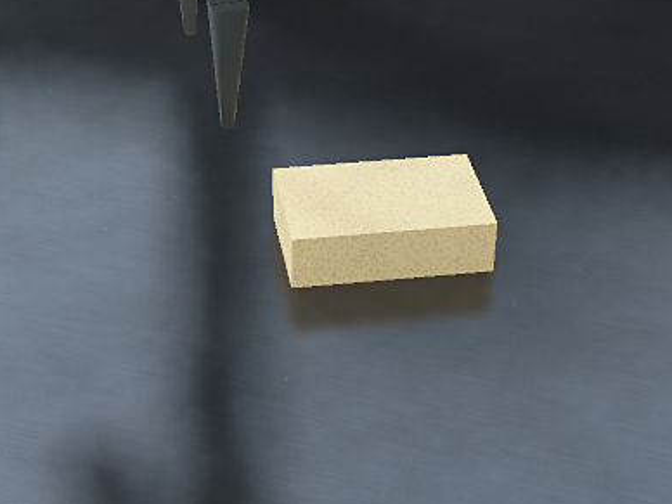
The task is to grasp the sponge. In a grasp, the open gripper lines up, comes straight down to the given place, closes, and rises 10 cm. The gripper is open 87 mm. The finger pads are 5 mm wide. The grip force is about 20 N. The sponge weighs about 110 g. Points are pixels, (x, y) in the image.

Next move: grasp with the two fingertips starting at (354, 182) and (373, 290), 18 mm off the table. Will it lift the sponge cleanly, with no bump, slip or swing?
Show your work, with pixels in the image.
Way in: a finger hits the sponge at (359, 167).
Answer: No.
